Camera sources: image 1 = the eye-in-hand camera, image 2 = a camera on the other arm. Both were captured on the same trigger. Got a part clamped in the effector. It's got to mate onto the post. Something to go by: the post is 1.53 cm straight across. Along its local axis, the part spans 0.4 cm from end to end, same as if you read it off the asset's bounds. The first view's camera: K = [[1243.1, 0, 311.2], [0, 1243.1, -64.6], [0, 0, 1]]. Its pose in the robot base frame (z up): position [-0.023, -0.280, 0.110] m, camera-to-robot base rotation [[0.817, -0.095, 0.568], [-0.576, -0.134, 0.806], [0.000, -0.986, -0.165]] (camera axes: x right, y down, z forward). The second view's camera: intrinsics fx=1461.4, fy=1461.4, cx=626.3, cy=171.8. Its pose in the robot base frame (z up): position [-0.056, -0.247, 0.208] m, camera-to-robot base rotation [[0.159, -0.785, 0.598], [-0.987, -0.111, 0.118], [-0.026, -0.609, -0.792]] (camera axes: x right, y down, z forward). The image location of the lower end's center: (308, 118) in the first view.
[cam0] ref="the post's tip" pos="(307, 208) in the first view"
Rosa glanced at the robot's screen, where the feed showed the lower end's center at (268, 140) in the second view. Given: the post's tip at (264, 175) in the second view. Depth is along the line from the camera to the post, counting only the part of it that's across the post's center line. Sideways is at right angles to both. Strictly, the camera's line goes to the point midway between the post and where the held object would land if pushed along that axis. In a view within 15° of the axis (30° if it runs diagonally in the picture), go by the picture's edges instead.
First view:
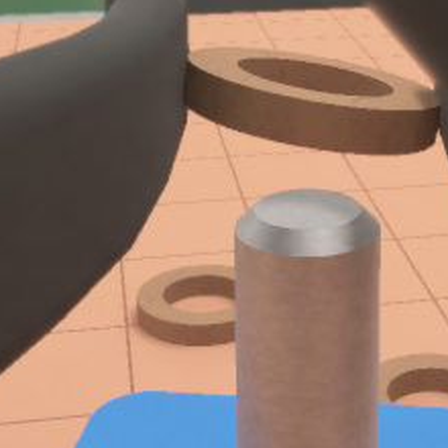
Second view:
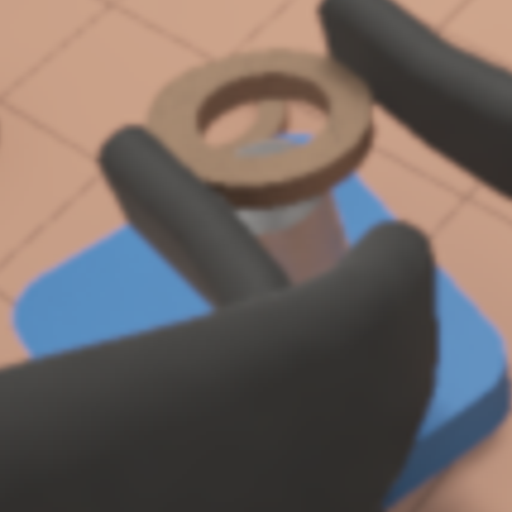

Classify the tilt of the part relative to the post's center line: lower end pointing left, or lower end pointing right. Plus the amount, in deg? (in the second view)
7 deg left
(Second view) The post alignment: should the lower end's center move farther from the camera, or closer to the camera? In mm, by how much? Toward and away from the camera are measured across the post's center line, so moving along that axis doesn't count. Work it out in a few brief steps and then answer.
The second view: lower end at (268, 140), post at (264, 175)
The first view: lower end at (308, 118), post at (307, 208)
Let g be the gap along the axis, d the offset away from the second view's camera, and s the offset to the right in the second view
s ≈ 1.9 mm
In the second view it looks 3.8 mm out along the axis: 0.64 g + 0.76 d - 0.01 s = 3.8
In the first view it looks 8.6 mm out along the axis: 0.93 g + 0.34 d - 0.14 s = 8.6
Solving: g = 11.1 mm, d = -4.3 mm
=> 4.3 mm farther
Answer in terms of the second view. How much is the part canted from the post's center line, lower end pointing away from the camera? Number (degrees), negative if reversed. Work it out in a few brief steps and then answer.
Lower end at (268, 140)
10 mm back along its center line: (256, 74)
If it were straight, that would be at (249, 86)
The difference has a component of 10.0 px farther from the camera
At about 6.33 px/mm, that's 10.0 / 6.33 = 1.6 mm
Its rear end leans asin(1.6 / 10) = 9° that way, so its lower end points closer to the camera
=> -9
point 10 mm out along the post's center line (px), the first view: (307, 115)
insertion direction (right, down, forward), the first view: [0.00, 0.99, 0.16]
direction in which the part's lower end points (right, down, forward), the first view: [-0.17, 0.98, 0.06]
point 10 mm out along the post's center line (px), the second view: (246, 126)
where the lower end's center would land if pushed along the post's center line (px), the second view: (288, 196)
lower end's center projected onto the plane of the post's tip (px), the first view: (308, 226)
